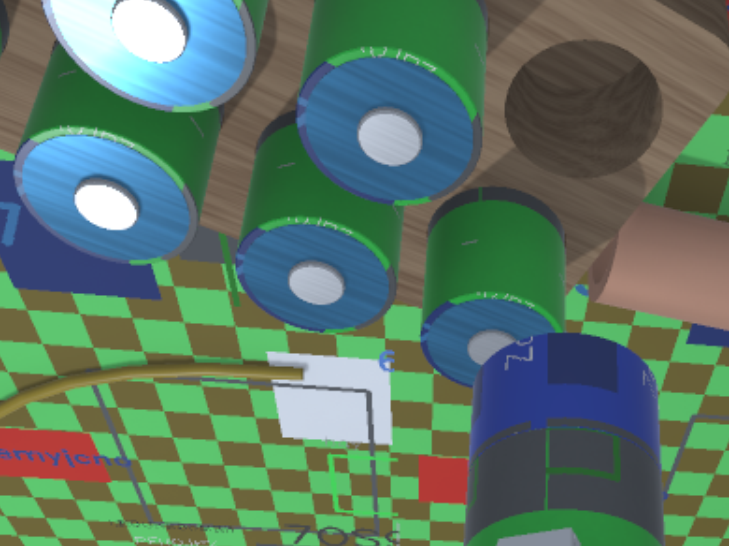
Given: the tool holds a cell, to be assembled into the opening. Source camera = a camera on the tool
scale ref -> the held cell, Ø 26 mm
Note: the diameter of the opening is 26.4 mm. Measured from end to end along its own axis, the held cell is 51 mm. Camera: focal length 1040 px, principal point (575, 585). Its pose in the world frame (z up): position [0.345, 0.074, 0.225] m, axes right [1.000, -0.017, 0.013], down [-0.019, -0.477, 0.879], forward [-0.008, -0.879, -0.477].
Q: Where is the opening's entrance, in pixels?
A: (583, 113)

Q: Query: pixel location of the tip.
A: (565, 394)

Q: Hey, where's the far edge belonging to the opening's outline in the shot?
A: (584, 178)

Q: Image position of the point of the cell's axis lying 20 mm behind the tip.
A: (564, 513)

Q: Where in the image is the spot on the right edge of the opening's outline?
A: (662, 112)

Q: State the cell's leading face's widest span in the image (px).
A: 184 px

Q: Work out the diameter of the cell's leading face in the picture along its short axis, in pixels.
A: 118 px

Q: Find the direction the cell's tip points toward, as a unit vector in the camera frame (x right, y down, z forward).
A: [0.00, -0.88, 0.48]

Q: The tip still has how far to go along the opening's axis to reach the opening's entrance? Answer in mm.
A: 58.2 mm

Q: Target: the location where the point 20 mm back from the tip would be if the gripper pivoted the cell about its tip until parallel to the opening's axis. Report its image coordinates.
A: (566, 514)

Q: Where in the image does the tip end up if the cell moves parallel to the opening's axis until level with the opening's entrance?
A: (562, 119)

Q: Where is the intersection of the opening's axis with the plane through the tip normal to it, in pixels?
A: (590, 389)

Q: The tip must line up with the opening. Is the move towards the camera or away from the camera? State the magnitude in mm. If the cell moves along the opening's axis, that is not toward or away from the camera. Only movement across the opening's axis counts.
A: Towards, 1.0 mm

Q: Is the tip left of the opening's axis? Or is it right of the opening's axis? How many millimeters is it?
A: Left, 3.6 mm

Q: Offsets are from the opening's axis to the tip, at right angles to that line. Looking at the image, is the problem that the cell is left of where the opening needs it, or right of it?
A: It's left of it.

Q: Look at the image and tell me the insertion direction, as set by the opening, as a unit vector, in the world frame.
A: [0.00, 0.00, -1.00]

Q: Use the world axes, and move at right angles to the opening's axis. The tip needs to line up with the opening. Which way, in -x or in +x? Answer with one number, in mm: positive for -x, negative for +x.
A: -3.6

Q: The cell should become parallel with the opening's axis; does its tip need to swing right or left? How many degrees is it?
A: Left, 1°

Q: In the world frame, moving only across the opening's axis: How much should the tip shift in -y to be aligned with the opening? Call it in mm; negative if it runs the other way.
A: -1.0

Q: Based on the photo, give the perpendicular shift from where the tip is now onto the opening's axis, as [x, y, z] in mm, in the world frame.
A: [3.6, 1.0, 0.0]
